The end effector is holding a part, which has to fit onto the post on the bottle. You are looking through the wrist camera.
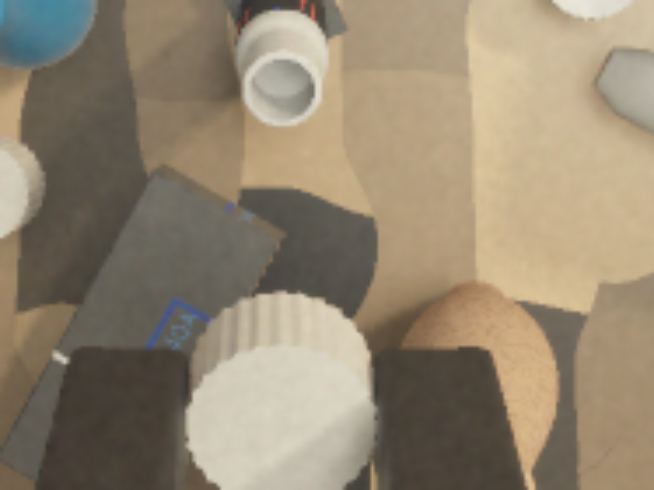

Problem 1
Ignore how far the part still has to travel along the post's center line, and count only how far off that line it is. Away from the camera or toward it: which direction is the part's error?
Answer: Away from the camera.

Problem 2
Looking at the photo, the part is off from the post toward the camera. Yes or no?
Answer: No
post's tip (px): (282, 90)
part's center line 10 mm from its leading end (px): (281, 417)
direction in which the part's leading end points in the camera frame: [0.00, -0.24, 0.97]
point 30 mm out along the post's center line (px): (282, 155)
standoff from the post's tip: 89.6 mm
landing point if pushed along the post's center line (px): (281, 109)
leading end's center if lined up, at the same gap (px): (282, 346)
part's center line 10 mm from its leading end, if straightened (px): (281, 417)
